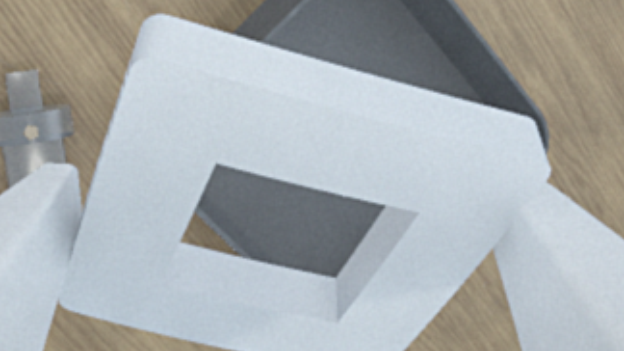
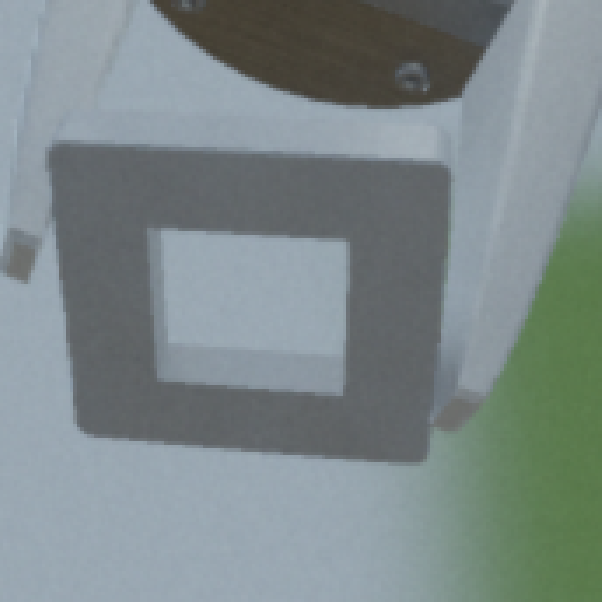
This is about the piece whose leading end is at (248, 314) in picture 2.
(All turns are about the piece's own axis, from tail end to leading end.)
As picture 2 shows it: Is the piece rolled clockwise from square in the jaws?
No

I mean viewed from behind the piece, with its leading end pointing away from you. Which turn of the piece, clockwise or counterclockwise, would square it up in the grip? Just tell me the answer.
Counterclockwise

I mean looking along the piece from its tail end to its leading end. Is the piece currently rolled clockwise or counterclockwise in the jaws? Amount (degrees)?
Clockwise, 20 degrees
